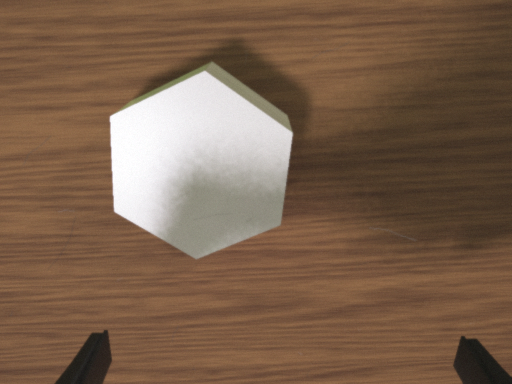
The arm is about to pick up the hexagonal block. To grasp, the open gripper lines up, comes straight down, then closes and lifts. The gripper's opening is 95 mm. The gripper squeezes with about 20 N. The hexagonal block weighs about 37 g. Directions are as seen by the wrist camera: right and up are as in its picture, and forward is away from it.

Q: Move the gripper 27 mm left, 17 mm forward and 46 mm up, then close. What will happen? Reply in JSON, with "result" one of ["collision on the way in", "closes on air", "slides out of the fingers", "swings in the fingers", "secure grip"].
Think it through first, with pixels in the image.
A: Open fingertips: [43, 179] and [345, 185]
Their height above the table: 6 mm
Way in: clear.
The fingers overlap it by 14 mm from their tips.
Width at the pads: 48 mm
Once gripped, the pads press on it head-on.
Weight: about 37 g
Center of mass: [204, 161], 9 mm horizontally from the middle of where it's gripped
The pads can hold that.
Answer: {"result": "secure grip"}

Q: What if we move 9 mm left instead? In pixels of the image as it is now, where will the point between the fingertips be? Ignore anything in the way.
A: [252, 347]
